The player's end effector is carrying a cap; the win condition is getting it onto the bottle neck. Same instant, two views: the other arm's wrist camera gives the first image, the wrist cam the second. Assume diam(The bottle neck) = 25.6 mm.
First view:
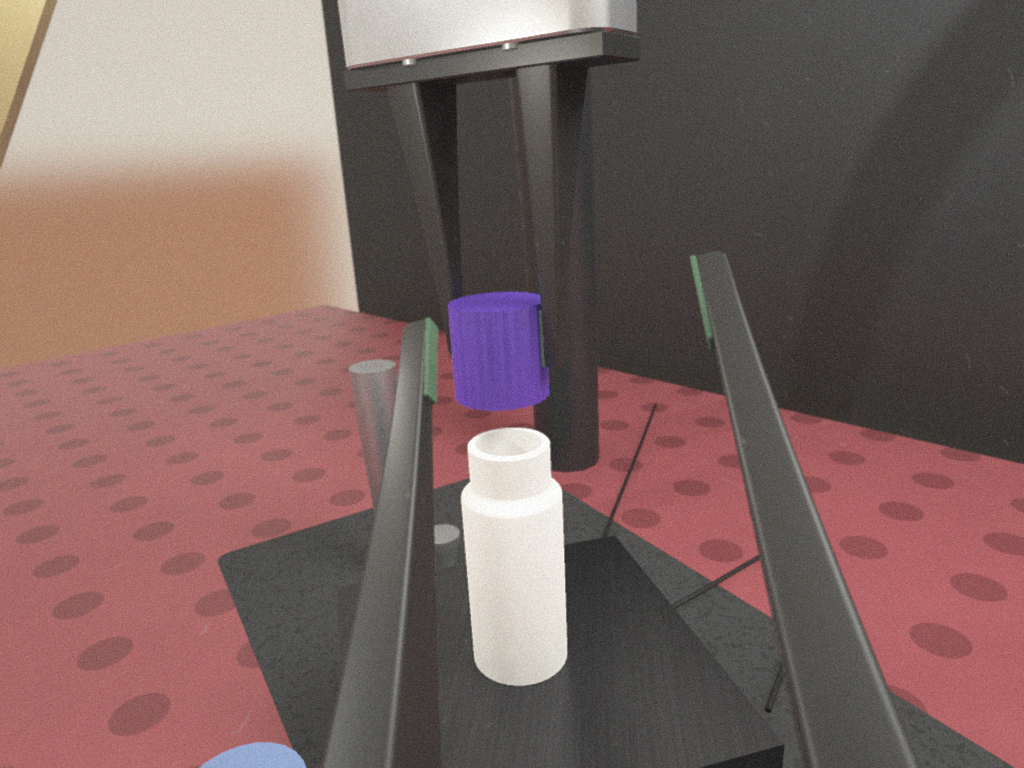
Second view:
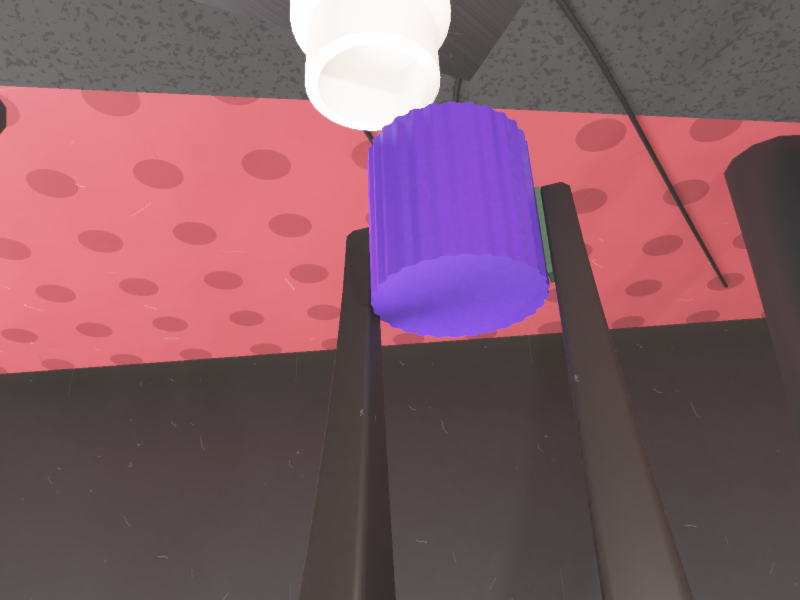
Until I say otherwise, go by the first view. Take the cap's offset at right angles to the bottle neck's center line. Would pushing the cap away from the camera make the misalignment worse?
Yes
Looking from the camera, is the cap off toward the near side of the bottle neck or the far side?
Far side
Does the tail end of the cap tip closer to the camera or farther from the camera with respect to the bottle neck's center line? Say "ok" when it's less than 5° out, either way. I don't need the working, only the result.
ok
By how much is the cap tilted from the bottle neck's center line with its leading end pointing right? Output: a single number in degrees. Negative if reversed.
0.0
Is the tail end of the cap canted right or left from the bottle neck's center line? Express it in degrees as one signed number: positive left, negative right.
0.0
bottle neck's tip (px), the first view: (508, 442)
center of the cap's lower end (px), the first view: (502, 394)
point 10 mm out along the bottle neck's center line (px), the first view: (506, 412)
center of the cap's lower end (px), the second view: (447, 157)
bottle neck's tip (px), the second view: (373, 86)
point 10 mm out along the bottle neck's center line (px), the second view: (374, 127)
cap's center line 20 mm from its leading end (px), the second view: (455, 245)
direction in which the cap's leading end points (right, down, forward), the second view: [-0.04, -0.88, 0.47]
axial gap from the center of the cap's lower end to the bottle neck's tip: 10 mm
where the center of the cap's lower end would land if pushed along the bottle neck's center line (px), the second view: (443, 116)
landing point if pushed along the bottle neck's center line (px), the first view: (504, 423)
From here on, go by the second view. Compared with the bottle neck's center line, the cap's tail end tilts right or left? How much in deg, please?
0.0°
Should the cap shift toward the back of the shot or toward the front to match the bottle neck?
Toward the front
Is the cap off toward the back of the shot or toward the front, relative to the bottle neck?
Toward the back
